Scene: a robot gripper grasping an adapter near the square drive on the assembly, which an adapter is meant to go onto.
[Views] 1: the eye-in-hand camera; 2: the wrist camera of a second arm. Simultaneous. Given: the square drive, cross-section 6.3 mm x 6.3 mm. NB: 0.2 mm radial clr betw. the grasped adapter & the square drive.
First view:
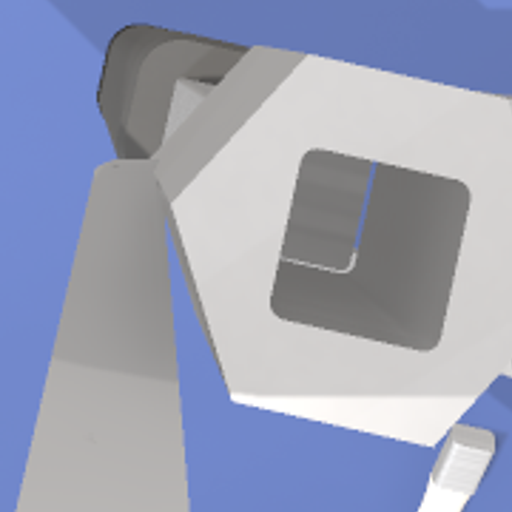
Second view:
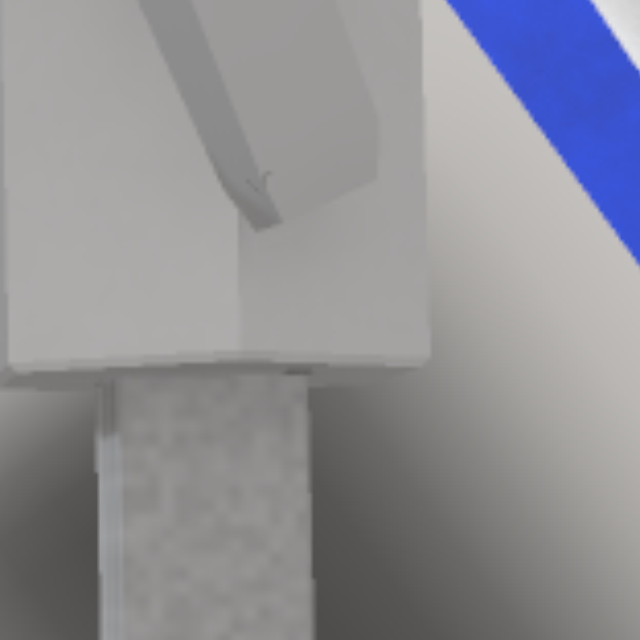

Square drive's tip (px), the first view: (300, 196)
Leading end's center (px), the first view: (301, 195)
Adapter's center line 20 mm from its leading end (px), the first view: (355, 238)
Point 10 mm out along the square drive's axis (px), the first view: (324, 216)
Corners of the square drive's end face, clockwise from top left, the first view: (252, 120), (375, 148), (348, 272), (225, 244)
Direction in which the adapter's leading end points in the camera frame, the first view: [0.01, 0.05, 1.00]
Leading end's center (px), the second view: (201, 378)
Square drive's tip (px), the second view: (199, 383)
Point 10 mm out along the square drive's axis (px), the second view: (192, 90)
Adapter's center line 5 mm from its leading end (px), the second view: (198, 231)
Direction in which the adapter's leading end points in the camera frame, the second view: [0.02, 1.00, -0.05]
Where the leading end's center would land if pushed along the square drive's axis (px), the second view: (201, 383)
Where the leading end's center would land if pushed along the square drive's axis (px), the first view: (300, 194)
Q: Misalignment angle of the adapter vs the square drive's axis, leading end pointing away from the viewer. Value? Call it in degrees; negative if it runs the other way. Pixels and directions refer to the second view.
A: -0.1
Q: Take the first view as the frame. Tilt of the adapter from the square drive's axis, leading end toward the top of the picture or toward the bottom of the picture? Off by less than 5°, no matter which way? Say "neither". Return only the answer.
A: neither
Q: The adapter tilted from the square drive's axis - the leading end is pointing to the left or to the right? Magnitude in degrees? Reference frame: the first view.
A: Right, 0.1°
